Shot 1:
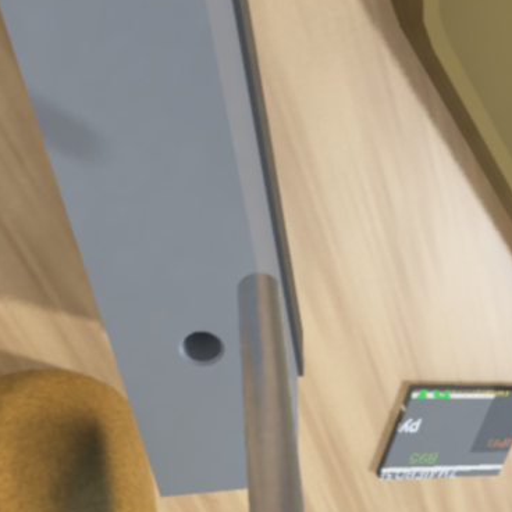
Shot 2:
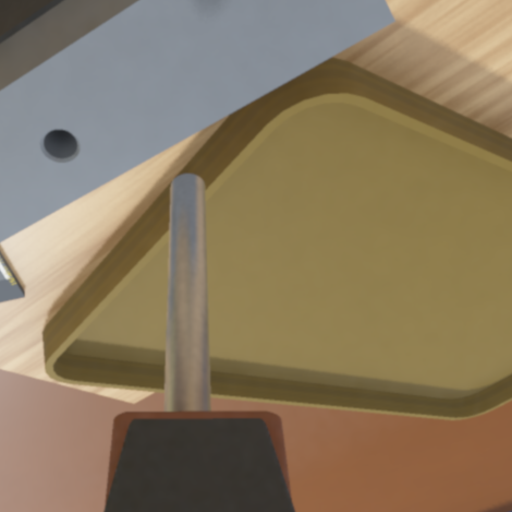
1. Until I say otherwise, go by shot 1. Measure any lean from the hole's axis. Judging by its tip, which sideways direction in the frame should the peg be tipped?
Right

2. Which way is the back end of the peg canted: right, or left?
It's canted right.

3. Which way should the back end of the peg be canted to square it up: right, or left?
It should be canted left.

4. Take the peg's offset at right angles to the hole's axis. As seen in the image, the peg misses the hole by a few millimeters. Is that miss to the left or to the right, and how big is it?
To the right, 6.0 mm

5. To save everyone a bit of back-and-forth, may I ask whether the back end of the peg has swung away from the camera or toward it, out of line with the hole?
Away

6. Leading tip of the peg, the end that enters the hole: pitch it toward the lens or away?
Away

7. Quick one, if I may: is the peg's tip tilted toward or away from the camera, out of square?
Toward

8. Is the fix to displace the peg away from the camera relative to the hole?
Yes

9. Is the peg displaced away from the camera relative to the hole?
No

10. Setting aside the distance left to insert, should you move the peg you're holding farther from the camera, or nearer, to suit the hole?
Farther
